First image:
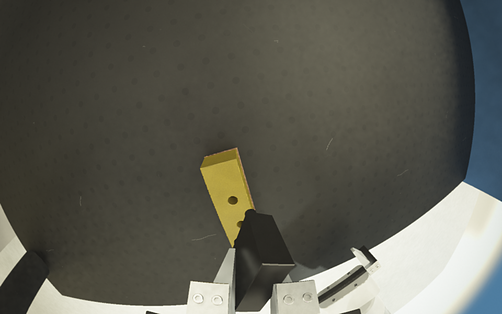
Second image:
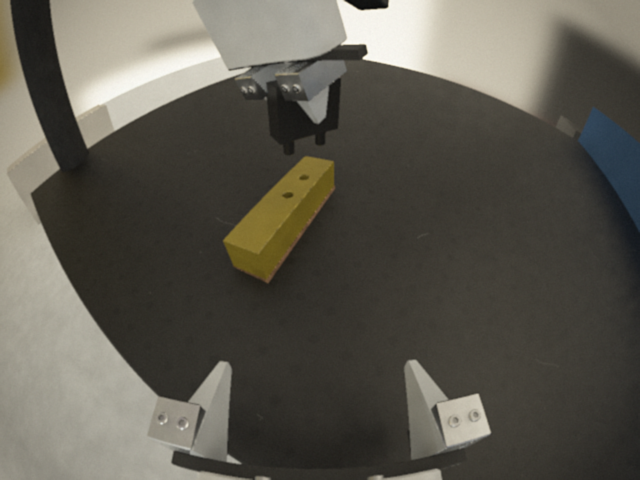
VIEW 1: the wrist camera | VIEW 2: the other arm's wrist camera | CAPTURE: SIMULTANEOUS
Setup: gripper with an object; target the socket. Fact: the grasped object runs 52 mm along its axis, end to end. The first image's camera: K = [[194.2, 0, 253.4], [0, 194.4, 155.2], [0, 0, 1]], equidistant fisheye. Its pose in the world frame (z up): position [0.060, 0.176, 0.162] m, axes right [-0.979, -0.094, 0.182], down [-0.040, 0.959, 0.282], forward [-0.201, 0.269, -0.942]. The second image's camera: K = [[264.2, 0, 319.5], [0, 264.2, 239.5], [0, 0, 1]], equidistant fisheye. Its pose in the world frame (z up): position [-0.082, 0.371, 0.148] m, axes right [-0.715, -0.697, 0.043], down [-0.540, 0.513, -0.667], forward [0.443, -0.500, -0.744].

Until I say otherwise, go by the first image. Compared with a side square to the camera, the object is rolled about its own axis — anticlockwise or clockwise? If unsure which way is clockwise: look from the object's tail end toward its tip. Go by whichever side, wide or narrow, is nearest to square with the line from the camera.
Clockwise
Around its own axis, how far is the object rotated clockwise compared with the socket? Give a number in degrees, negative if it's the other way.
33
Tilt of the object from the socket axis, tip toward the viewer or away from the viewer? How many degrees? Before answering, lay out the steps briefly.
If it were straight, the object would be seen about 39° from end-on
It's seen about 41° from end-on
Its tail end leans 41 - 39 = 2° away from the viewer, so its tip points toward the viewer
Answer: 2 degrees toward
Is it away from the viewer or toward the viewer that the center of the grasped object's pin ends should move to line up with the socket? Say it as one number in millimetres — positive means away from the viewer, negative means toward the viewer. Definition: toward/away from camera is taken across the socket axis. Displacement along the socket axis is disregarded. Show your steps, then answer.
The first image: tip at (244, 227), socket at (237, 213)
The second image: tip at (305, 148), socket at (296, 185)
Let g be the gap along the axis, d the offset away from the first image's camera, and s the offset to the right in the first image
s ≈ 4.6 mm
In the first image it looks 10.0 mm out along the axis: 0.57 g + 0.82 d - 0.02 s = 10.0
In the second image it looks 25.9 mm out along the axis: 0.83 g - 0.39 d - 0.39 s = 25.9
Solving: g = 29.5 mm, d = -8.2 mm
Answer: 8.2
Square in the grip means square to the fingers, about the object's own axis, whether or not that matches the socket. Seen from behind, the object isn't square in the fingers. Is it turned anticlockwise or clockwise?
clockwise
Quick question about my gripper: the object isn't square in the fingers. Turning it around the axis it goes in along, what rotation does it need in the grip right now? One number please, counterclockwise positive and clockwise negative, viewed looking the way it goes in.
19°
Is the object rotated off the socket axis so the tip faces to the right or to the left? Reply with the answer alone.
Left
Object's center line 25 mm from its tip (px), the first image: (251, 254)
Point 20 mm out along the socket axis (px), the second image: (293, 162)
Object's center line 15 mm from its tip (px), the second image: (304, 129)
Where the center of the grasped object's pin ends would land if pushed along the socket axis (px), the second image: (307, 182)
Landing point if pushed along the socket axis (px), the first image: (242, 204)
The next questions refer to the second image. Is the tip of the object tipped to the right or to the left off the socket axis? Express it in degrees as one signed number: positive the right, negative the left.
-3
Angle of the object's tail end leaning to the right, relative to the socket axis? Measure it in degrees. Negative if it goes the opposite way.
3
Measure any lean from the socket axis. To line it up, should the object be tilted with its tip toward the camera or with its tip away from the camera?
Tilt it 5° with its tip toward the camera.
